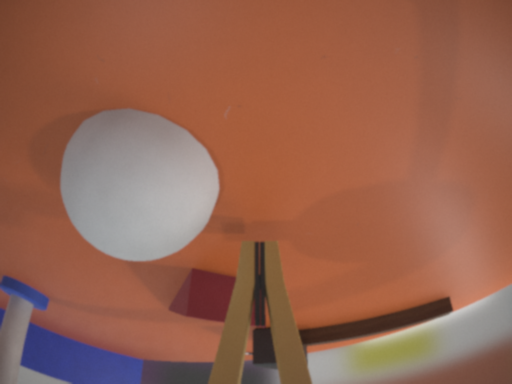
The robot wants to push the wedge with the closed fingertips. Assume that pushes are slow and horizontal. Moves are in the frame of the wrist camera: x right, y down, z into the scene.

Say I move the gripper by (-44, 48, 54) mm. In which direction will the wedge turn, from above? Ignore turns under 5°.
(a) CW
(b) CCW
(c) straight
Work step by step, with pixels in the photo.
The push goes from (259, 248) to (198, 294).
In the photo, it goes mostly left.
The center of mass is at (212, 306).
The push's line passes above the center of mass.
Pushing left, above the center of mass, turns it counterclockwise.
Answer: b

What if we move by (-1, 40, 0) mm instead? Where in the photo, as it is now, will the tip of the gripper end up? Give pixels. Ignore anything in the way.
(258, 322)

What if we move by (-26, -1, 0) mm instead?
(206, 245)
